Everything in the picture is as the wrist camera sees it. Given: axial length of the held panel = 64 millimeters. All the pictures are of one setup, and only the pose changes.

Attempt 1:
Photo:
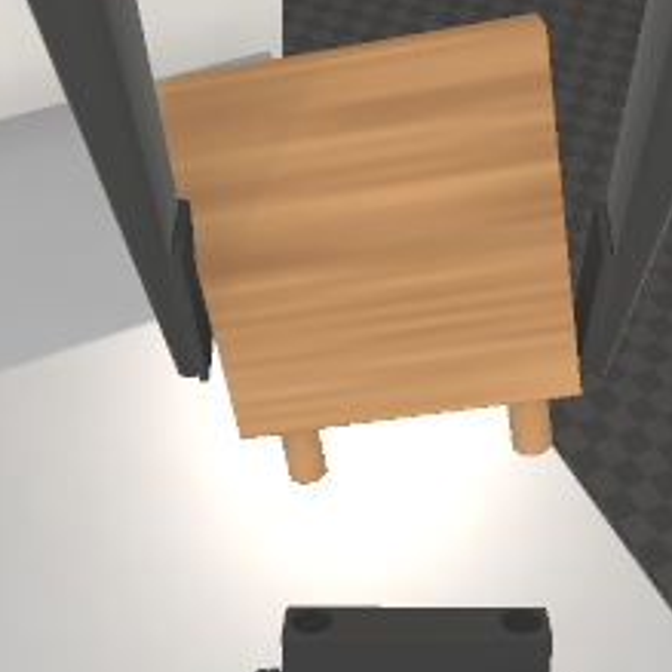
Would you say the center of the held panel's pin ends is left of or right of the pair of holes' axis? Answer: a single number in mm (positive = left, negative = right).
-0.2

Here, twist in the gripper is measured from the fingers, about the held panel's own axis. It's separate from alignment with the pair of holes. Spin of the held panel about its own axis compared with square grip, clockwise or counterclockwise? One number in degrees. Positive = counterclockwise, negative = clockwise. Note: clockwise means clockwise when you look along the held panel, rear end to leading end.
-3

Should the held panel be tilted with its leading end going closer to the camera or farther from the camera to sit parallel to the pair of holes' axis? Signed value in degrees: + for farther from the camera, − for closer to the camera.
-1
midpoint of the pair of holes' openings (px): (416, 621)
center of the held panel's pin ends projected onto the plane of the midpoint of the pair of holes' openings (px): (417, 621)
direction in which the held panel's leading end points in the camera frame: [0.17, 0.88, 0.45]
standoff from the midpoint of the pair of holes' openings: 30.9 mm

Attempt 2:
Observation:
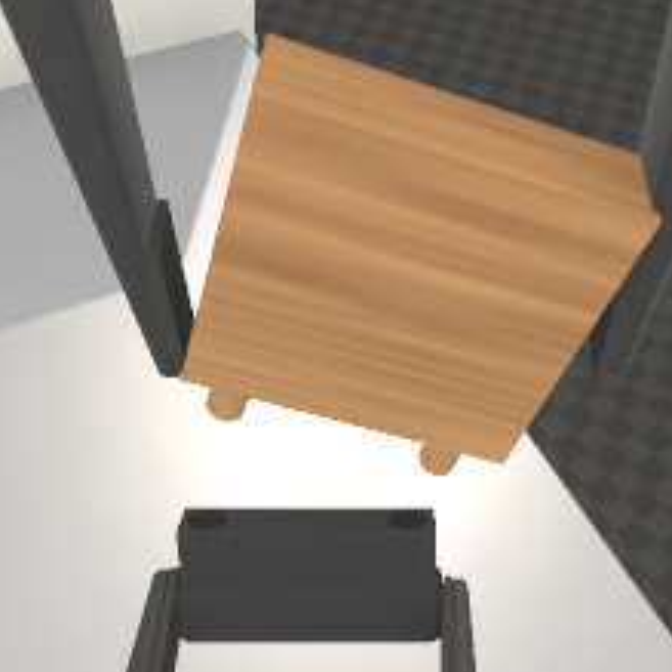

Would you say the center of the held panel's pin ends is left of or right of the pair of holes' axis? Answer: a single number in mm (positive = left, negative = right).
-4.7

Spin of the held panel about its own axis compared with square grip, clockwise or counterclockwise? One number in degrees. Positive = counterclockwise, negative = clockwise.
-4

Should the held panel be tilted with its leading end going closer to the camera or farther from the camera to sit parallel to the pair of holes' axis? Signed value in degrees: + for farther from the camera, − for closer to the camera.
-27
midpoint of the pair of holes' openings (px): (307, 519)
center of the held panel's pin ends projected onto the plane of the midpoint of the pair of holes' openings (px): (334, 541)
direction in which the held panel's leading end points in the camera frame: [-0.30, 0.58, 0.76]
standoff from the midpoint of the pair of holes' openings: 20.3 mm

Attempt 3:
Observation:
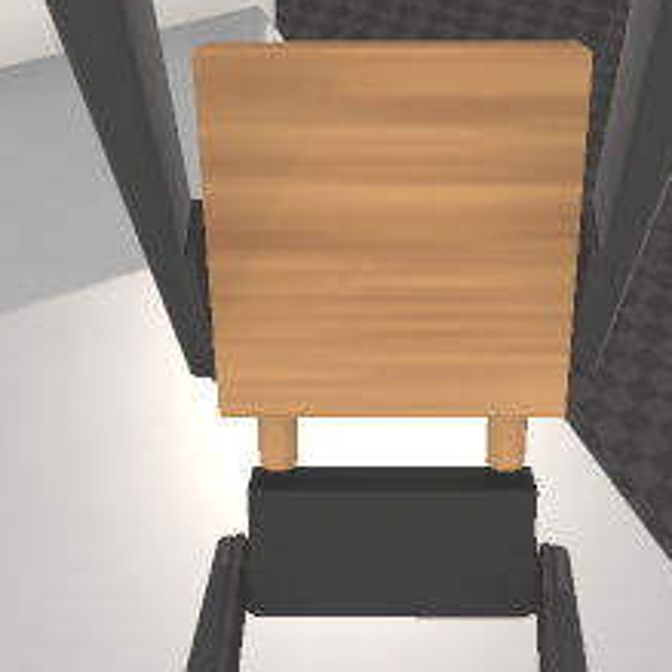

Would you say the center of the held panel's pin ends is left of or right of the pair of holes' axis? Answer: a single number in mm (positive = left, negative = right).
0.0

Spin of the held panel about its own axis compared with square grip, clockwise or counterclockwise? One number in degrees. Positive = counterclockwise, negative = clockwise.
0

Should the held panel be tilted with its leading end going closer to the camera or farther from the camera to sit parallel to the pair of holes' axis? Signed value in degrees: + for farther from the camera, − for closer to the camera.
0
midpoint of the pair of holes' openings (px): (392, 478)
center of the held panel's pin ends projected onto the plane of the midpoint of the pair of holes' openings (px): (392, 478)
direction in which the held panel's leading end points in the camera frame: [0.00, 0.89, 0.45]
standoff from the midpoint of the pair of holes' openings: 2.5 mm

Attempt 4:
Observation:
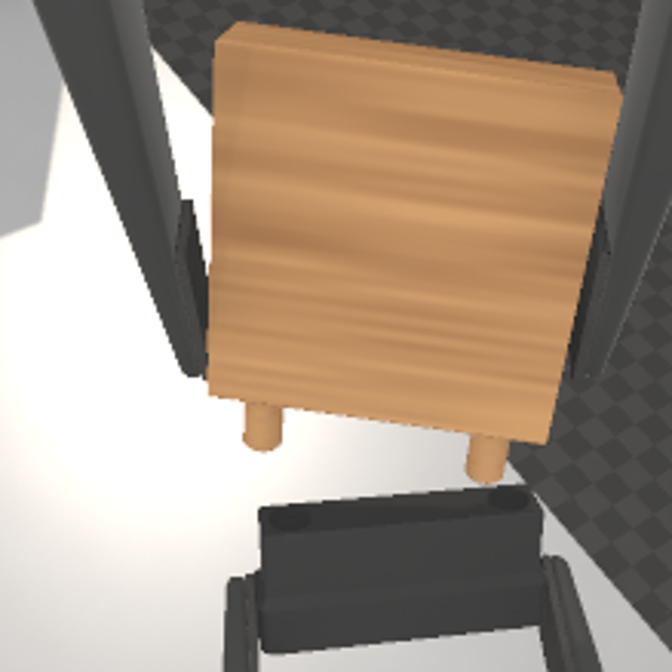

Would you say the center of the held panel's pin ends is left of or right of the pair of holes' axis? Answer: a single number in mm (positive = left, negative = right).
4.8

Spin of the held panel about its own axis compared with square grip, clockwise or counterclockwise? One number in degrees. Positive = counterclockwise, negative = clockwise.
-5

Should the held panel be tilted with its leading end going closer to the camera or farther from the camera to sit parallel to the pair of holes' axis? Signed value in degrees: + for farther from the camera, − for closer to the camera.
-3
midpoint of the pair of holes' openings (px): (401, 508)
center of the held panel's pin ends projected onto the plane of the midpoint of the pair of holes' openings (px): (372, 499)
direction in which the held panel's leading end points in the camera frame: [-0.11, 0.83, 0.54]
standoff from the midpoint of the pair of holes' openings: 7.7 mm

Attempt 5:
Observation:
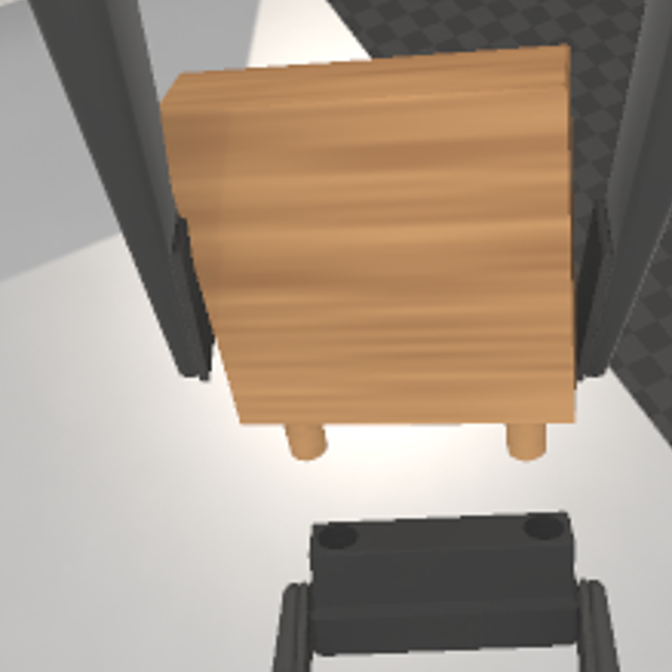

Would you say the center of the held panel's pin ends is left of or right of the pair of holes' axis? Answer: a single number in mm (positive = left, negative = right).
3.6

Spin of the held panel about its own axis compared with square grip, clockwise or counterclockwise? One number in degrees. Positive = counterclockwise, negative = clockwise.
-8

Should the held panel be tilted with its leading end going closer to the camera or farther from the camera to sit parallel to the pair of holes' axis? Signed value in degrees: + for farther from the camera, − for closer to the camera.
-9
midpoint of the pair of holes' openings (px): (440, 532)
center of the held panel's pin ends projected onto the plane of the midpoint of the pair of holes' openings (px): (420, 543)
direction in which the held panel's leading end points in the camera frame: [0.13, 0.73, 0.67]
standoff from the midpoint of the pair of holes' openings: 19.2 mm

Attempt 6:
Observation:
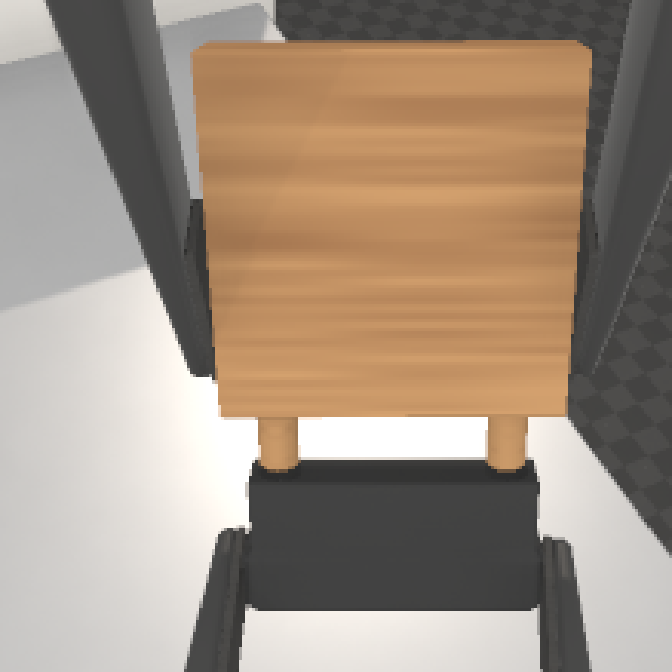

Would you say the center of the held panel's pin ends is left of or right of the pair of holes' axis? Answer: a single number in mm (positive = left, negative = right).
0.1

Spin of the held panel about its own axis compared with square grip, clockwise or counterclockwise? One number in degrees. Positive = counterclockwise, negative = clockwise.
0

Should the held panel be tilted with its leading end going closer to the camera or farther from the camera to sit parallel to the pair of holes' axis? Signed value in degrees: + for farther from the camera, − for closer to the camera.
0
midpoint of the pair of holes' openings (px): (393, 470)
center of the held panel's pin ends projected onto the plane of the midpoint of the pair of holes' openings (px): (392, 470)
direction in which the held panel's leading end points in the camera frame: [0.00, 0.89, 0.45]
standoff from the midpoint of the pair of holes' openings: 1.0 mm

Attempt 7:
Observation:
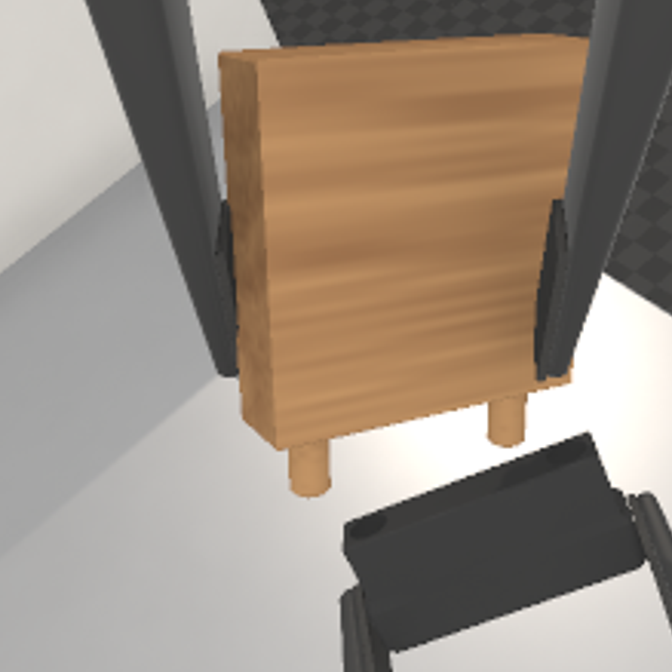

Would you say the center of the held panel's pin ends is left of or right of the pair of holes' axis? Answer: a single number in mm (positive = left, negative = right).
6.3

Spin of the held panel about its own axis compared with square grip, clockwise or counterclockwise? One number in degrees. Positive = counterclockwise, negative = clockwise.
30
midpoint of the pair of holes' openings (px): (465, 489)
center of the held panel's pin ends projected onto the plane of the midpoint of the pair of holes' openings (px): (440, 523)
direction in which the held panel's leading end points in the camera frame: [0.00, 0.89, 0.45]
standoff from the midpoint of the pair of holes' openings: 11.9 mm

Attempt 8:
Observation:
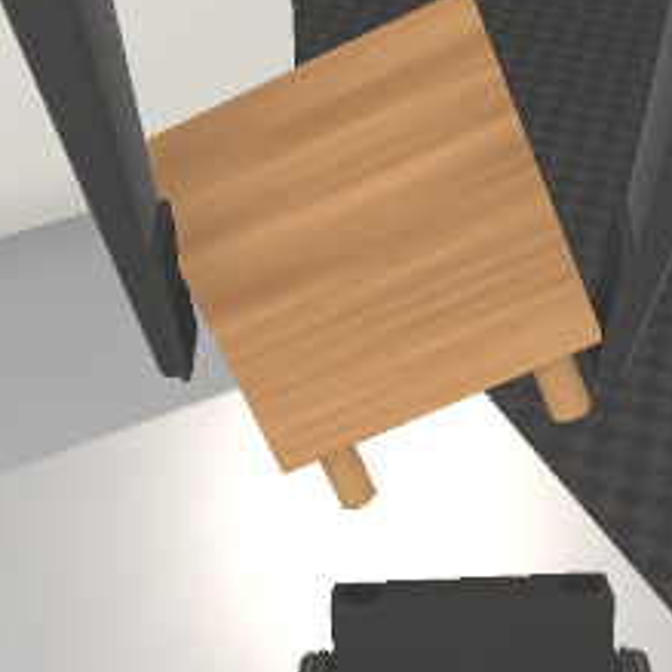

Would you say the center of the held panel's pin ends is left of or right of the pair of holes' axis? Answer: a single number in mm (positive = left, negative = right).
0.2

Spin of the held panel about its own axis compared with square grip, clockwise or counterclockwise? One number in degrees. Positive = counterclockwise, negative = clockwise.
0
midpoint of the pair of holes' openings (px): (470, 588)
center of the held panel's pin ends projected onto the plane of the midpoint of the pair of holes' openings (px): (468, 590)
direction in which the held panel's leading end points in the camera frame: [0.40, 0.86, 0.30]
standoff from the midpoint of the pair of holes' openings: 23.2 mm
